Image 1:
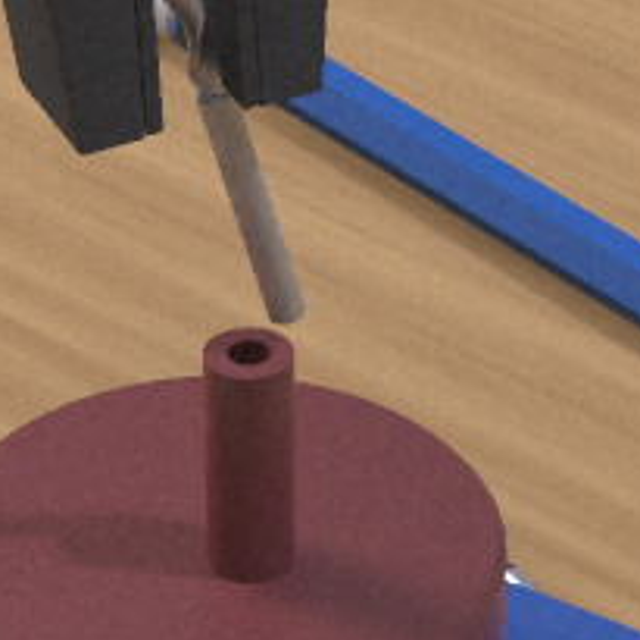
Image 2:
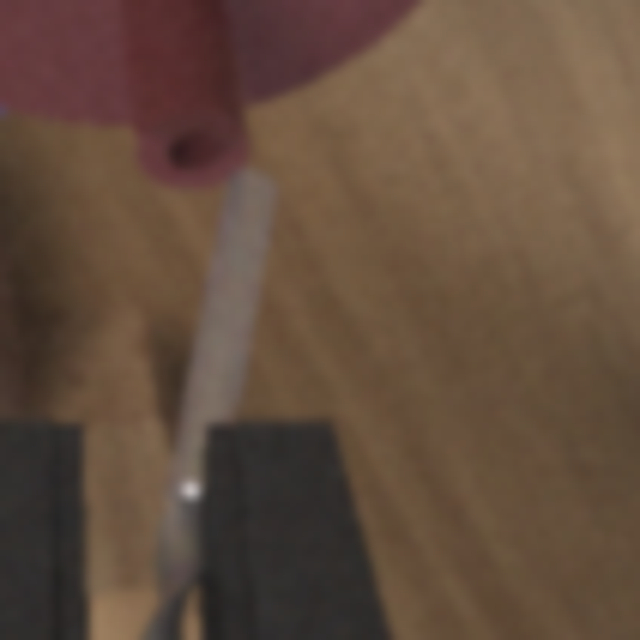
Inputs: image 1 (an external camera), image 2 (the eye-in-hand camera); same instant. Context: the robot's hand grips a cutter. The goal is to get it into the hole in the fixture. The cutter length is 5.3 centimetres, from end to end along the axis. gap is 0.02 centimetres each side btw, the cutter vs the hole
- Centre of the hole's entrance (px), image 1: (248, 352)
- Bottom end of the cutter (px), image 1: (287, 314)
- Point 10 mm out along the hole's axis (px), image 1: (247, 248)
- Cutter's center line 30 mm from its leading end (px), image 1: (192, 24)
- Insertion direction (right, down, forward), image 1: [-0.01, 0.86, 0.50]
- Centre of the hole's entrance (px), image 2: (194, 151)
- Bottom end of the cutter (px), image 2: (253, 183)
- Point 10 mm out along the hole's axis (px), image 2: (211, 276)
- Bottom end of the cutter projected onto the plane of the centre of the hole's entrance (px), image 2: (247, 150)
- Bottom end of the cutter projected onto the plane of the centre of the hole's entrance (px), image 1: (288, 342)
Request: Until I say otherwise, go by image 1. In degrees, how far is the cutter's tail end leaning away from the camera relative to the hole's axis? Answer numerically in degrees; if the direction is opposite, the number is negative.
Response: -7
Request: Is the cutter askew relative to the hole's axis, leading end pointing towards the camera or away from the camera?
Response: Away
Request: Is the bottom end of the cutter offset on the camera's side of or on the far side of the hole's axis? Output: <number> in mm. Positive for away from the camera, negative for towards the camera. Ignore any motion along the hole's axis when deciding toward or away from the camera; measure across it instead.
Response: +1.4
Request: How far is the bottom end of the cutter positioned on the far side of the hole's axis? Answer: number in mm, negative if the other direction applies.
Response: +1.4
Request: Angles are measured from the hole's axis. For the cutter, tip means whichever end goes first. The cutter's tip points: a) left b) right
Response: b
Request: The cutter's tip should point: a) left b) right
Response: a
